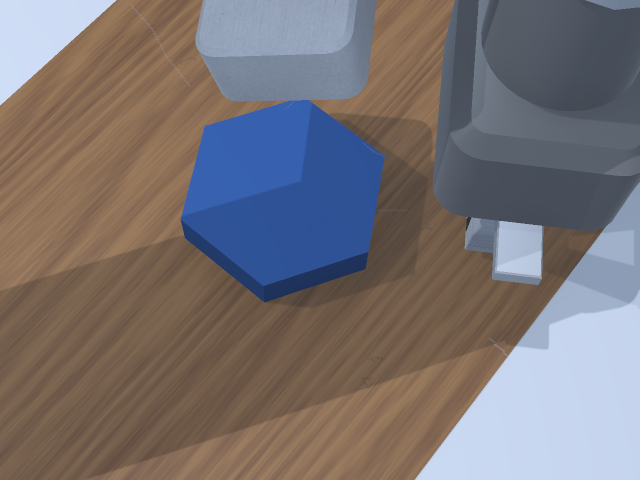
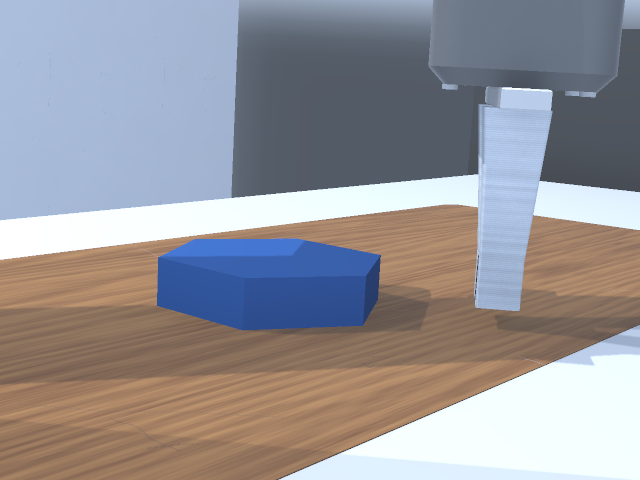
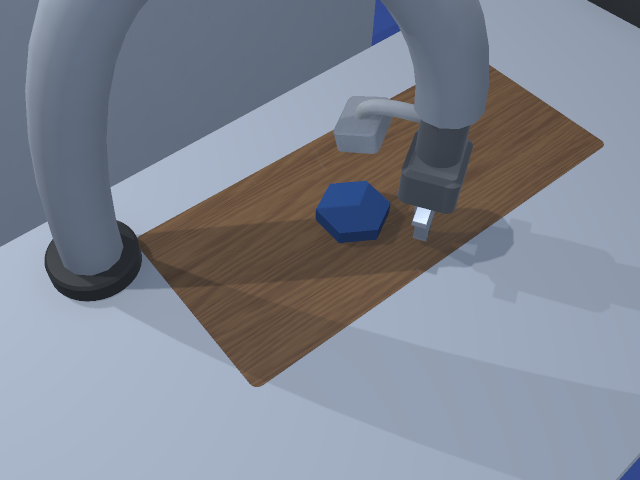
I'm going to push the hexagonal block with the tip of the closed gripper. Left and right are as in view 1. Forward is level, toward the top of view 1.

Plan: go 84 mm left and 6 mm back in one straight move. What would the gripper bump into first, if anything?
The hexagonal block
